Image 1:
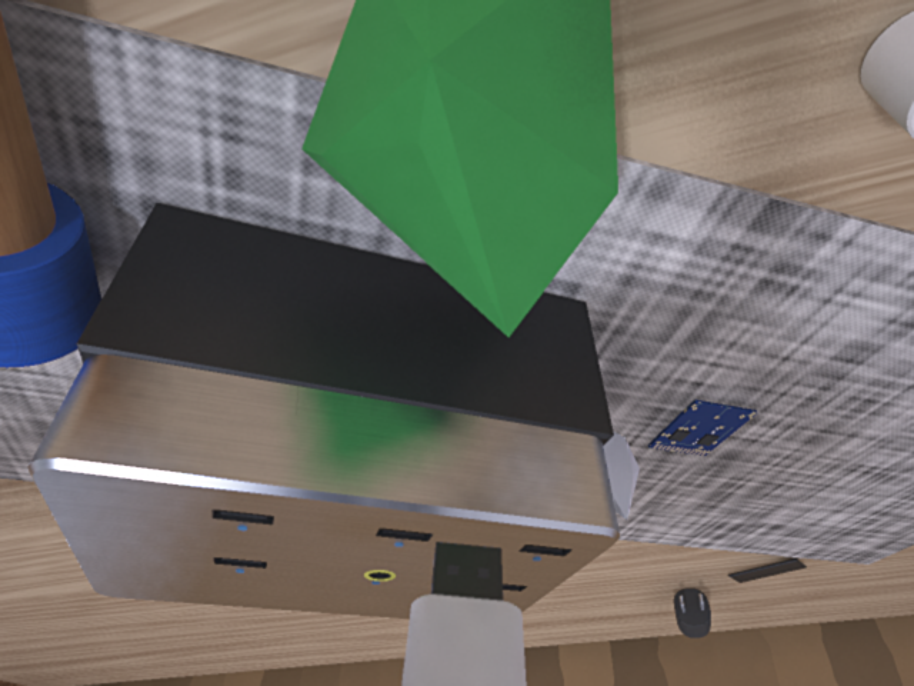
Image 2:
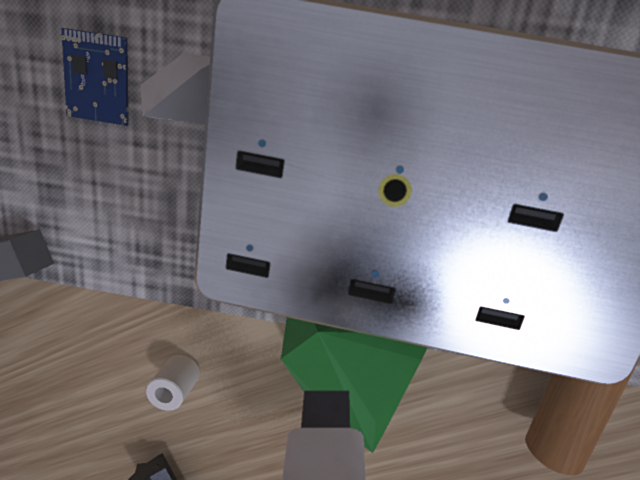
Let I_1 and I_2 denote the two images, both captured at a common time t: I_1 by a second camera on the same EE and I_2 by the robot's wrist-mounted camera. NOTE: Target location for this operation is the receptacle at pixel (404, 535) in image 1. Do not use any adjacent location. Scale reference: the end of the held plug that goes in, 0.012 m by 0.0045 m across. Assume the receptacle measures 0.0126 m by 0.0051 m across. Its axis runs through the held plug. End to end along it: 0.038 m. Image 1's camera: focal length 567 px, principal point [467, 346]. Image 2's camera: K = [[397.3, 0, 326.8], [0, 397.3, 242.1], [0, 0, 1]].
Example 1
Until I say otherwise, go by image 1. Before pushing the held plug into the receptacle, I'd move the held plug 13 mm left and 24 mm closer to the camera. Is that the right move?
Not yet. That move goes the wrong way. Tilt the held plug's rear end 3° right and 16° farther from the camera, pivoting on its tip. Roll it 12° clockwise, as seen from its rear end. Move the held plug 13 mm left and 24 mm farther from the camera. Then push it straight in.
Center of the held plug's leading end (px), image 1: [467, 551]
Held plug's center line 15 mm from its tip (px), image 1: [465, 631]
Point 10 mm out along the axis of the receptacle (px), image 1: [401, 580]
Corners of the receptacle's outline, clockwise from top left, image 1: [379, 527], [434, 533], [428, 542], [374, 536]
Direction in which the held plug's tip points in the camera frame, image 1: [0.03, -0.55, 0.83]
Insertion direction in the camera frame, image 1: [-0.01, -0.76, 0.65]
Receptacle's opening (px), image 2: [371, 291]
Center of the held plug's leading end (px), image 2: [327, 395]
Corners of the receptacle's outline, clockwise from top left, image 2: [350, 278], [396, 287], [392, 304], [347, 295]
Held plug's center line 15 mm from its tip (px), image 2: [325, 450]
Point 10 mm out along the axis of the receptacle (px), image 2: [371, 308]
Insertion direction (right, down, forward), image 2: [0.11, -0.30, 0.95]
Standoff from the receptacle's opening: 13 mm
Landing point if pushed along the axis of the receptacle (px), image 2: [331, 366]
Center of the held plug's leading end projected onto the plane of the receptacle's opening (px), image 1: [466, 487]
